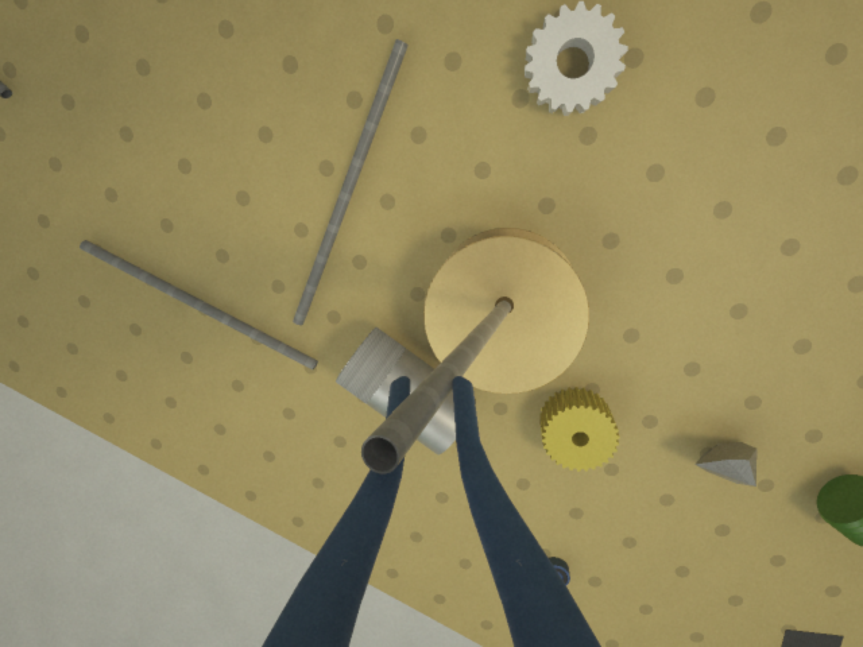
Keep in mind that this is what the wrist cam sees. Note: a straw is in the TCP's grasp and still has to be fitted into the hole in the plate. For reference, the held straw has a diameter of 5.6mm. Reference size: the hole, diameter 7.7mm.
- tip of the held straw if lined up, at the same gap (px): (504, 306)
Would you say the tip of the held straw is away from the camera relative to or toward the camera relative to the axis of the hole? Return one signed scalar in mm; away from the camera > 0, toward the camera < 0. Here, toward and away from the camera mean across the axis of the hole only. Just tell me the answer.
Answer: 1
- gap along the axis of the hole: 1 mm
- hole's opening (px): (504, 305)
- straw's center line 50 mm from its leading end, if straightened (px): (501, 349)
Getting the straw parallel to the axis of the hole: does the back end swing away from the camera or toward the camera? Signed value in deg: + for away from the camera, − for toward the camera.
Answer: 7
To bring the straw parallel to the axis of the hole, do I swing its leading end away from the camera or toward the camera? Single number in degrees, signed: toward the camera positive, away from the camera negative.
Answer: 7
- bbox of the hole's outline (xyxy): [495, 296, 513, 314]
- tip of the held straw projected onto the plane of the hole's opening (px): (504, 307)
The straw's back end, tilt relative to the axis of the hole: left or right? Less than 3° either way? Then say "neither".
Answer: left
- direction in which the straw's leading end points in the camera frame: [0.27, -0.18, 0.95]
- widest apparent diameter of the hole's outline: 19 px
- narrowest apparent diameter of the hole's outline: 18 px
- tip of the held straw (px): (504, 307)
